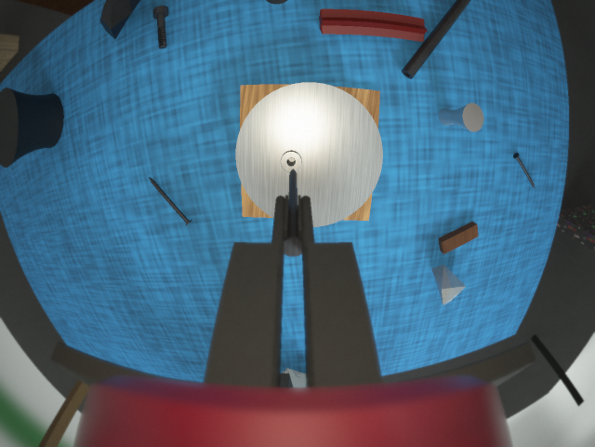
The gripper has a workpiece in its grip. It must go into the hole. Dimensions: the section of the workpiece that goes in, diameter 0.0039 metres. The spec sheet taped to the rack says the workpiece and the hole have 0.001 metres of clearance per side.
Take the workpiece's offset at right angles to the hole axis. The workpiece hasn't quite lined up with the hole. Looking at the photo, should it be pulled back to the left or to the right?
It should be pulled back to the left.
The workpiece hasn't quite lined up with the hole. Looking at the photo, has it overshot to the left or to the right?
It has overshot to the right.
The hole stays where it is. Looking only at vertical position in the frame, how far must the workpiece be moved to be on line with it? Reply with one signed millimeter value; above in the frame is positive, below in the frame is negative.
-2.5 mm
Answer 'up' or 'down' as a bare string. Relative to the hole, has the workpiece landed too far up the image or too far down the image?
up
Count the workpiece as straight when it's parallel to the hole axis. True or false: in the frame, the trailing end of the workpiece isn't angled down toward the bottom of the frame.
False
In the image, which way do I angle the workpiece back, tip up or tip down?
Tip down
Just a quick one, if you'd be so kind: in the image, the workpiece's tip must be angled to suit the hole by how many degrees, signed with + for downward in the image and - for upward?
+16°
